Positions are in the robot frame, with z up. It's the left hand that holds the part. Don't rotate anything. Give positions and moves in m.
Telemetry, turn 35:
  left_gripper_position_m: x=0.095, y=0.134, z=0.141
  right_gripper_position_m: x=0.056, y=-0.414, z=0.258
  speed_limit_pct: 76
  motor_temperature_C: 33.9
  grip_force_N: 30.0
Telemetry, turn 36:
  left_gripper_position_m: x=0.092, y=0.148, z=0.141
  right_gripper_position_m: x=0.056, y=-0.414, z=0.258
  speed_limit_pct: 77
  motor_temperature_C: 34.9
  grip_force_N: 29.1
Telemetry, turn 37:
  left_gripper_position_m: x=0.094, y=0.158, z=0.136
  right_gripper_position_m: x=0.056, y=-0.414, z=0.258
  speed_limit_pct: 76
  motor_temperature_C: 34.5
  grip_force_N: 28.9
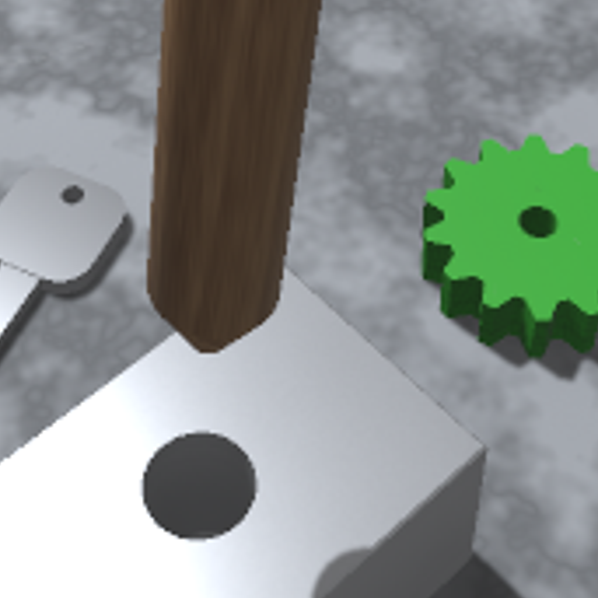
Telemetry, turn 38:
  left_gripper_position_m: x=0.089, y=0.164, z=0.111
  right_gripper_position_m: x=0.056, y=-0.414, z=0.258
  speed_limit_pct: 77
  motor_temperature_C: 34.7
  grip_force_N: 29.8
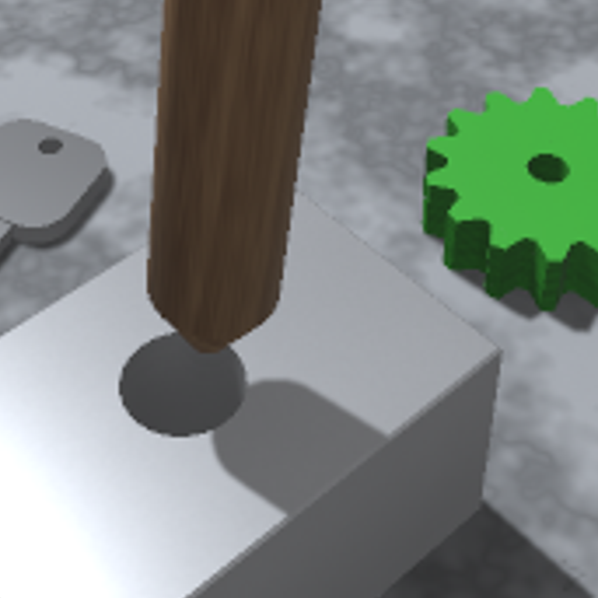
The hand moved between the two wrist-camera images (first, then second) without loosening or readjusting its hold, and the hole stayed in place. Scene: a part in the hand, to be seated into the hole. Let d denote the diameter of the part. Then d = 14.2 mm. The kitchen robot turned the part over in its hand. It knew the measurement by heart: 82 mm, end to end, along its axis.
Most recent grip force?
29.8 N

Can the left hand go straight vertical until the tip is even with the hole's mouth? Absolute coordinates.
x=0.089, y=0.164, z=0.103

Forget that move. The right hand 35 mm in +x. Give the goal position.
x=0.091, y=-0.414, z=0.258

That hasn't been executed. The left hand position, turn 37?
x=0.094, y=0.158, z=0.136

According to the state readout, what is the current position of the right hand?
x=0.056, y=-0.414, z=0.258
